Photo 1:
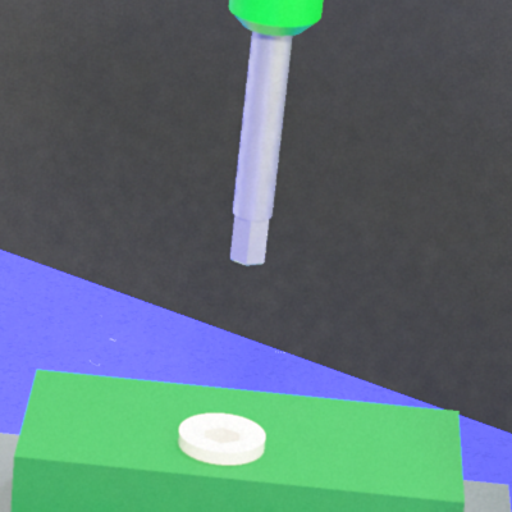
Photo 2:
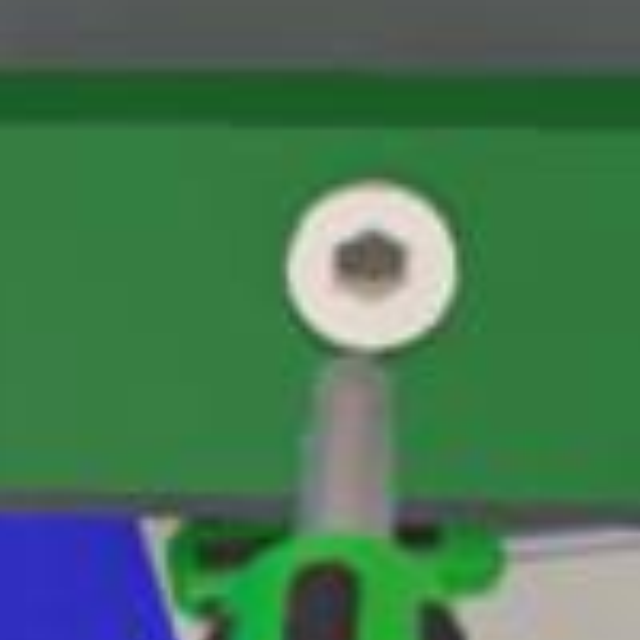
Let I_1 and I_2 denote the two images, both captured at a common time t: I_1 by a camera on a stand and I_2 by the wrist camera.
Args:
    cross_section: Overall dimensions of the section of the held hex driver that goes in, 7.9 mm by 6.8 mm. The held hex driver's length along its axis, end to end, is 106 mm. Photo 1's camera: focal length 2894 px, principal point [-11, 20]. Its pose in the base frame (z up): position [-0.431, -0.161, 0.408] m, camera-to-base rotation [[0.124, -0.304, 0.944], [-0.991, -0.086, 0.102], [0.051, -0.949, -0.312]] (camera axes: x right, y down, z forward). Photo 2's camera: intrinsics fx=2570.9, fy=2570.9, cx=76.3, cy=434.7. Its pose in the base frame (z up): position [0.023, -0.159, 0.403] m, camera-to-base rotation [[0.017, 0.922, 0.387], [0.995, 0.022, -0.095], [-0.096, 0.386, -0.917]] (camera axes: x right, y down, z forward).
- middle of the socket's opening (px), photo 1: [222, 432]
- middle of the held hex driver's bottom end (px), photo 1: [247, 258]
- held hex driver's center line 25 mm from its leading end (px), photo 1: [260, 143]
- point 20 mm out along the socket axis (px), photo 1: [229, 344]
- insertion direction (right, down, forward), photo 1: [-0.05, 0.95, 0.31]
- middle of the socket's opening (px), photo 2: [372, 270]
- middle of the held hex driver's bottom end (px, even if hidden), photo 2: [353, 388]
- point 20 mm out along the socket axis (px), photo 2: [374, 336]
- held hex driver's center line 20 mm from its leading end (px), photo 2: [348, 472]
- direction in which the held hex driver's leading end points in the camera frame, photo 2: [0.12, -0.37, 0.92]
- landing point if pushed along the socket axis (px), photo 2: [352, 248]
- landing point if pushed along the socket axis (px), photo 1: [232, 439]
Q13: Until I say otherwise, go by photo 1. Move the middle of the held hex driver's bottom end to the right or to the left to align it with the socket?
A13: left
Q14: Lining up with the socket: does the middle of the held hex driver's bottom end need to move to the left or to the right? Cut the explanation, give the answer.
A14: left
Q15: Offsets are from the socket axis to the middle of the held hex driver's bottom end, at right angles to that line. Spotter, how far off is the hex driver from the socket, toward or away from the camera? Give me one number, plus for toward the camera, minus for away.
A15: +2.4 mm
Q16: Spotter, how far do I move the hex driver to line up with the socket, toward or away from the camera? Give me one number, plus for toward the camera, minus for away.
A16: -2.4 mm
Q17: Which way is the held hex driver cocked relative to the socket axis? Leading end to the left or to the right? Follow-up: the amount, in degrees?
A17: 1° left
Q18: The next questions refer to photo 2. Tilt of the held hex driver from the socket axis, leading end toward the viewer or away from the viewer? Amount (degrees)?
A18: 1° away
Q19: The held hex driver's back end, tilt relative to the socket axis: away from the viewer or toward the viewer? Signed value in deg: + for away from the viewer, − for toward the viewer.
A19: -1
